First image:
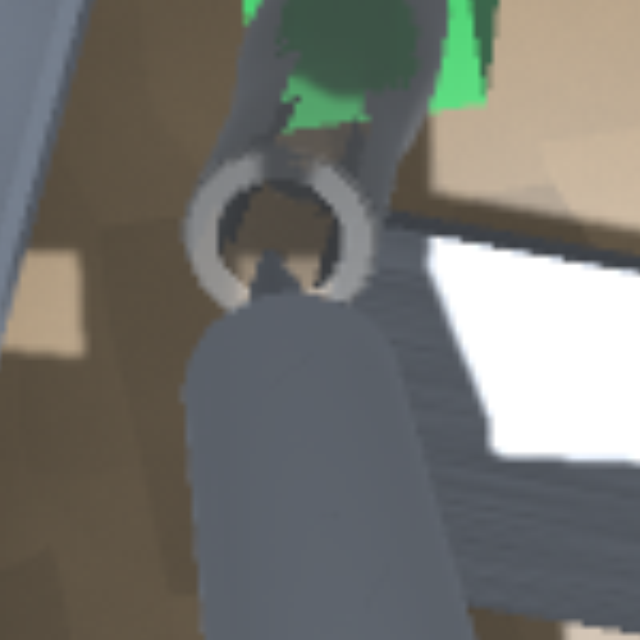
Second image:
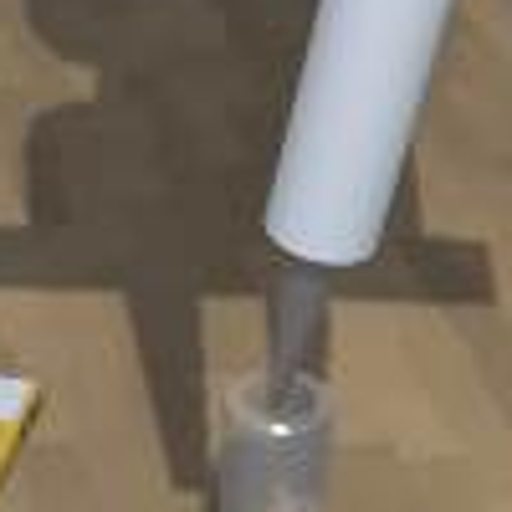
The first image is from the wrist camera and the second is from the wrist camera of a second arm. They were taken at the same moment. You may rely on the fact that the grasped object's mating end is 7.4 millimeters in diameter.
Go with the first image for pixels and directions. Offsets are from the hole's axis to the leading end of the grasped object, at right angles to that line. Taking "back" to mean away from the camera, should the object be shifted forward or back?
forward

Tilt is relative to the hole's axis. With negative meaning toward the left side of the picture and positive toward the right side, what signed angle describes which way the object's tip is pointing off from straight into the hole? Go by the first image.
-10°

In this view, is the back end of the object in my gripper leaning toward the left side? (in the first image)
No

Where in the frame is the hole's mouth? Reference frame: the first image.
x=279, y=239

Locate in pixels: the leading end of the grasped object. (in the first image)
x=270, y=261

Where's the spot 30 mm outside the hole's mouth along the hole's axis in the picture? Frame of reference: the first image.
x=217, y=421

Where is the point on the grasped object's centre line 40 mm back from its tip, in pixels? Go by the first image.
x=322, y=554

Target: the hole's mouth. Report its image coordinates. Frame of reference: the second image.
x=279, y=397

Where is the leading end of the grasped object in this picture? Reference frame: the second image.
x=277, y=384

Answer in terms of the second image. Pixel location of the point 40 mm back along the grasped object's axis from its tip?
x=368, y=61

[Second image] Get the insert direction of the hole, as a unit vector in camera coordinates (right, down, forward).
[0.01, 0.80, 0.61]

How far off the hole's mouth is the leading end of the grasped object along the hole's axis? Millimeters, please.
2 mm

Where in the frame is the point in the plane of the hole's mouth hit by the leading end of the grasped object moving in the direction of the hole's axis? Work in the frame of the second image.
x=276, y=401

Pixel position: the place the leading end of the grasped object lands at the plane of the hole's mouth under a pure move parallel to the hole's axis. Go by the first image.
x=274, y=249
